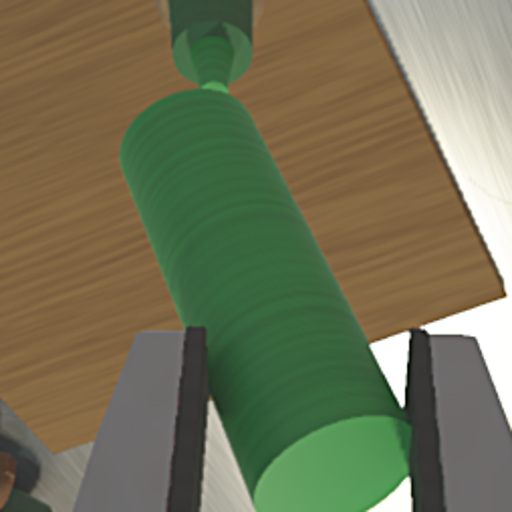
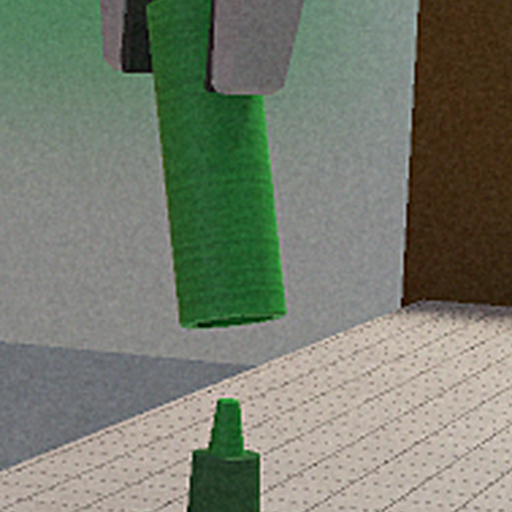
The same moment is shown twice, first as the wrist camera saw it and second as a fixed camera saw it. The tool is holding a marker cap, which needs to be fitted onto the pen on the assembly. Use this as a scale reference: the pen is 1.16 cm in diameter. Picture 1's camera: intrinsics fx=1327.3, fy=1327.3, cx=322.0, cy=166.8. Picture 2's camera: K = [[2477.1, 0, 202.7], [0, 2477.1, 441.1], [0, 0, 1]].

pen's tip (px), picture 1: (213, 93)
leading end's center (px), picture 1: (186, 143)
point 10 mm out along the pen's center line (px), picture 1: (215, 143)
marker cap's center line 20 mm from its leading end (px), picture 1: (240, 260)
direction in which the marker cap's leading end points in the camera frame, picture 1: [-0.35, -0.63, 0.69]
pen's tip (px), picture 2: (228, 400)
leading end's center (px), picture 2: (233, 321)
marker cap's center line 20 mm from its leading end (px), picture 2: (219, 190)
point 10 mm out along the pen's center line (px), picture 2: (231, 335)
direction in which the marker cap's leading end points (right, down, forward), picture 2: [0.10, 0.99, -0.06]
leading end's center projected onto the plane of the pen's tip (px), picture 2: (229, 404)
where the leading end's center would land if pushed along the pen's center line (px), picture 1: (186, 78)
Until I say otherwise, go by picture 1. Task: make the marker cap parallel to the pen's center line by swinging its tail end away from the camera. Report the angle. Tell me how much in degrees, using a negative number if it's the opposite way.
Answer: -1
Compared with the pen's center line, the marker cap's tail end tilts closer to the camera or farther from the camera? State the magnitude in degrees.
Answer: 1 deg farther
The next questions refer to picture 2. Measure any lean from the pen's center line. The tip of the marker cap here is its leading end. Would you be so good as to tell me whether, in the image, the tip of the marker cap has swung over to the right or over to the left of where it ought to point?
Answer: It has swung 9° over to the right.
